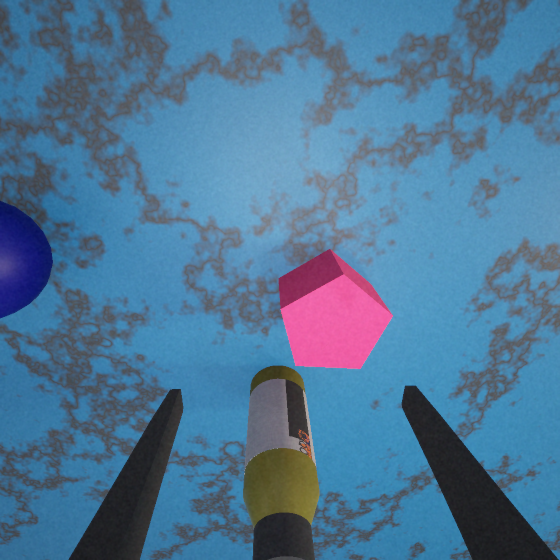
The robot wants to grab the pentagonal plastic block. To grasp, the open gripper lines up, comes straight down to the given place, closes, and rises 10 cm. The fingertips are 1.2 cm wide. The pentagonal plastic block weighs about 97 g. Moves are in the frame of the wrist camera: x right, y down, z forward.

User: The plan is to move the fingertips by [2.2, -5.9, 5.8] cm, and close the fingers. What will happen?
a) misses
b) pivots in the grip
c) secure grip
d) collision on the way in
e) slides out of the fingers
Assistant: e

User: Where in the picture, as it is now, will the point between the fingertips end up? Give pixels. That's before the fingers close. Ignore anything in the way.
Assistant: [327, 261]

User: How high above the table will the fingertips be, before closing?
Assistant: 1.8 cm

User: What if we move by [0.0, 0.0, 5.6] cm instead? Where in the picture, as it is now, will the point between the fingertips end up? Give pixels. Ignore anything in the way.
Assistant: [289, 363]

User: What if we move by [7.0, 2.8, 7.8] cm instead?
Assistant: [398, 397]

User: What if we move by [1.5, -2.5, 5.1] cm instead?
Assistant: [317, 320]

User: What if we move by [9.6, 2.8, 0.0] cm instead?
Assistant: [526, 465]

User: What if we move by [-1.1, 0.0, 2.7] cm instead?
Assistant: [270, 377]

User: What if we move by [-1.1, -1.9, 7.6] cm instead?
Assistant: [272, 325]

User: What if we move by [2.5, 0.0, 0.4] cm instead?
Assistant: [351, 393]
